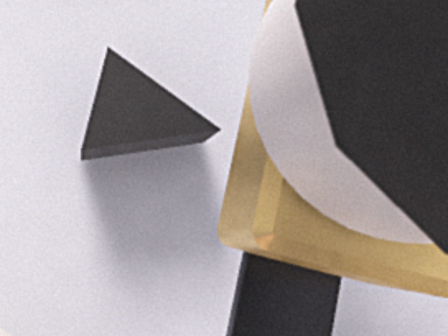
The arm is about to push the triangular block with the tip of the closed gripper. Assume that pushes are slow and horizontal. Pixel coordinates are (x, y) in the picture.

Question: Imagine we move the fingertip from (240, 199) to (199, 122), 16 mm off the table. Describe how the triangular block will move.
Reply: It slides, and turns counterclockwise by about 30° (seen from above).
